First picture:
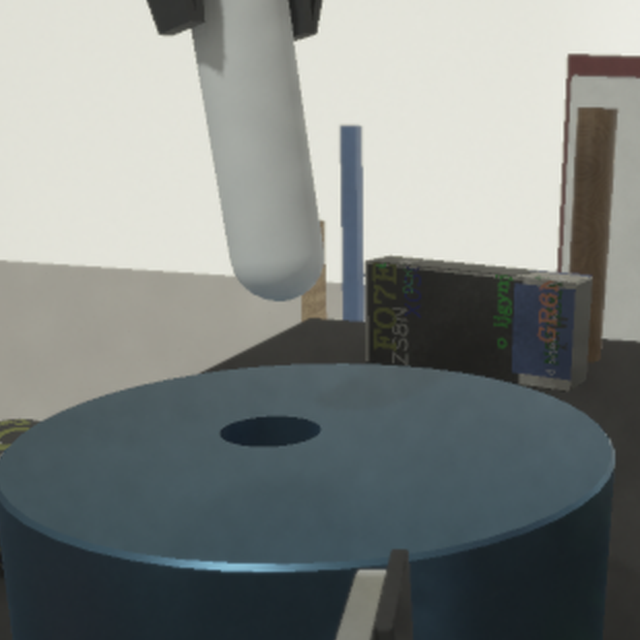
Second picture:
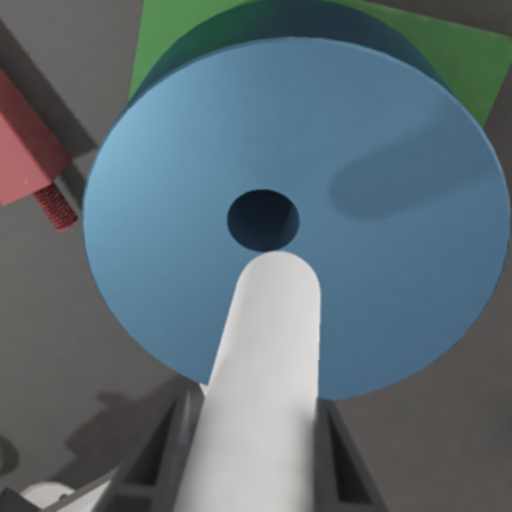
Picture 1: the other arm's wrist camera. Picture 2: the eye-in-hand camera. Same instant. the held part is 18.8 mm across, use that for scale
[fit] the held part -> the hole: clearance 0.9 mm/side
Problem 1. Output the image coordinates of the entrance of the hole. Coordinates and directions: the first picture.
(271, 430)
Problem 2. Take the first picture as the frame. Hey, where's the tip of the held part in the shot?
(284, 299)
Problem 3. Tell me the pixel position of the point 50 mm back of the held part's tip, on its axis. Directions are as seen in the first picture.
(244, 45)
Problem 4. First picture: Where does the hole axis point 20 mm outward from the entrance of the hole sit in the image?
(267, 338)
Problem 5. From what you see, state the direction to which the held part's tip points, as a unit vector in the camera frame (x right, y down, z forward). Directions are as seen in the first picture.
[0.08, 0.96, 0.26]
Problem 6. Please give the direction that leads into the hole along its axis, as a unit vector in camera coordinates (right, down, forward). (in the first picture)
[-0.04, 0.96, 0.28]
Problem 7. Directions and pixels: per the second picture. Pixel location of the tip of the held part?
(281, 273)
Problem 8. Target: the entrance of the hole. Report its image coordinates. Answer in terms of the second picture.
(263, 221)
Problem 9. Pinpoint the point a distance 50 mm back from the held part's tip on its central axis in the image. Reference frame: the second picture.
(257, 428)
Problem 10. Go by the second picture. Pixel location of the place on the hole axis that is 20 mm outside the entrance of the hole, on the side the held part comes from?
(260, 262)
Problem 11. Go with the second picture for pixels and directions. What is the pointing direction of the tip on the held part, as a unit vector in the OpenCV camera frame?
[0.15, -0.32, 0.94]
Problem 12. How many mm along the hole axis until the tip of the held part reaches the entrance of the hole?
27.2 mm
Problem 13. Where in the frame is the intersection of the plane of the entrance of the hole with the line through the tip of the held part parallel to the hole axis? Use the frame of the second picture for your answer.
(281, 215)
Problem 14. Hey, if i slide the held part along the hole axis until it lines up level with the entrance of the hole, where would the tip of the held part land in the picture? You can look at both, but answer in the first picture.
(288, 424)
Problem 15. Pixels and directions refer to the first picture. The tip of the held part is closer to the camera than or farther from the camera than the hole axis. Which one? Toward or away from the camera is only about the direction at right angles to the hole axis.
farther
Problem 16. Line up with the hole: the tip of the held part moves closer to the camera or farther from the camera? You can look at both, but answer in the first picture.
closer
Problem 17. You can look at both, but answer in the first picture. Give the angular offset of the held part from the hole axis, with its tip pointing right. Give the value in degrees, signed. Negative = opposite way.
7
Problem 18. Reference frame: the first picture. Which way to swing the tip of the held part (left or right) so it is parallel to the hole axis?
left
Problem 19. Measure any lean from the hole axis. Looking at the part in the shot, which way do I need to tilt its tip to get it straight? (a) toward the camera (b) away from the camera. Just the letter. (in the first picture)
b
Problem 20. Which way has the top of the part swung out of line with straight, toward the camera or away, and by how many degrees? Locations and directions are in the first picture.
Away from the camera, 3°
